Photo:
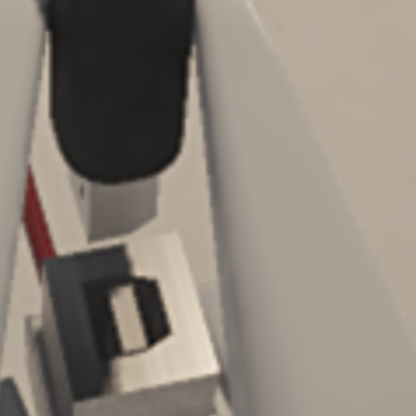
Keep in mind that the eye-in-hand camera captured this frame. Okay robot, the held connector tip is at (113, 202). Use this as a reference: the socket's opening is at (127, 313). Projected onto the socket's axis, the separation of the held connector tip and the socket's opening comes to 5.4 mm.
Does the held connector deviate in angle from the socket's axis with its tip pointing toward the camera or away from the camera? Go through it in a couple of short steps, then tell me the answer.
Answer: If it were straight, the held connector would be seen about 32° from end-on
It's seen about 34° from end-on
Its tail end leans 34 - 32 = 2° away from the camera, so its tip points toward the camera
Answer: toward
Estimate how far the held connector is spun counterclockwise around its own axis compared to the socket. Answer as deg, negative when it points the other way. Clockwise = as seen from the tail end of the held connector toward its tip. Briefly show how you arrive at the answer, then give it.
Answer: Across its tip, its midline runs from (77, 210) to (148, 194)
Matched to the socket, that would run from (77, 209) to (148, 195)
So it's rolled about 2° counterclockwise
Answer: 2
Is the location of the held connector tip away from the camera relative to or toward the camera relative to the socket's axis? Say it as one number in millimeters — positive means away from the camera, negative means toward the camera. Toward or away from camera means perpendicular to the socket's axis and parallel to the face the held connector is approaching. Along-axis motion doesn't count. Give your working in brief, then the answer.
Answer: Tip at (113, 202), socket at (127, 313)
Gap along the axis ≈ 5.4 mm
Pushed straight in, it lands at (111, 231)
Its miss has a component of 80.2 px away from the camera
Scale that way ≈ 9.38 px/mm
Offset = 80.2 / 9.38 = 8.6 mm
Answer: 8.6
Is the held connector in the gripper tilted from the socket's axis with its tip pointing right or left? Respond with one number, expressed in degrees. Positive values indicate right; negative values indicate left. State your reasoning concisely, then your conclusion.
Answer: Tip at (113, 202)
20 mm back along its center line: (118, 73)
If it were straight, that would be at (119, 80)
The difference has a component of 1.8 px left
At about 11.02 px/mm, that's 1.8 / 11.02 = 0.2 mm
Its tail end leans asin(0.2 / 20) = 1° that way, so its tip points right
Answer: 1
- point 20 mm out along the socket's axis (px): (135, 199)
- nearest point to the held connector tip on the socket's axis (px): (129, 284)
